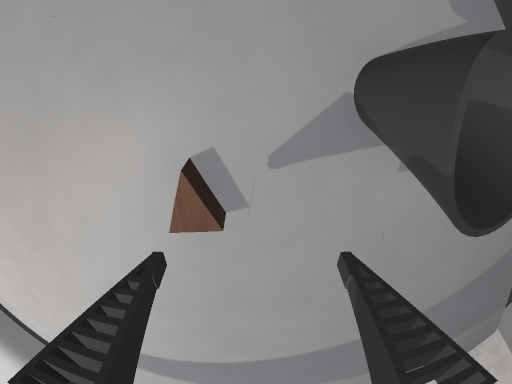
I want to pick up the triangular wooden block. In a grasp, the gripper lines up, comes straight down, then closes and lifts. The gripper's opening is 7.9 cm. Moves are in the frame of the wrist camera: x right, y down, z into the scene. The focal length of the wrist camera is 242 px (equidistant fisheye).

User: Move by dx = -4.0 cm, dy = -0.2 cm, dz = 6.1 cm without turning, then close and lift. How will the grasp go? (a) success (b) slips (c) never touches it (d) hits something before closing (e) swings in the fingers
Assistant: c

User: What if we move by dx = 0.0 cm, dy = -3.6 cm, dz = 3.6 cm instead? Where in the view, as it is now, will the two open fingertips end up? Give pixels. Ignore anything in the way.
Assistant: [185, 182] and [319, 183]

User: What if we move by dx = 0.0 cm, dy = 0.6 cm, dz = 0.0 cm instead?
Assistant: [166, 271] and [337, 271]

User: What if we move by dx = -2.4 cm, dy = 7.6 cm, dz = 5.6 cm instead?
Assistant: [171, 329] and [274, 334]

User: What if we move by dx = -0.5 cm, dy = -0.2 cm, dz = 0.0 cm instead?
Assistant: [155, 254] and [328, 255]

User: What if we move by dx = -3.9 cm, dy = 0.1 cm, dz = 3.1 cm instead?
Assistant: [126, 242] and [253, 248]

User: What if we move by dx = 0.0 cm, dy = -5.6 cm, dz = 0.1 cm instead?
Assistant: [165, 135] and [338, 136]

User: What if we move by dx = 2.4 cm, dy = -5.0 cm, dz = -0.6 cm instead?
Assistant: [212, 145] and [389, 150]

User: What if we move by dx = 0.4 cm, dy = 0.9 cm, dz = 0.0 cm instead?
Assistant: [174, 276] and [344, 275]
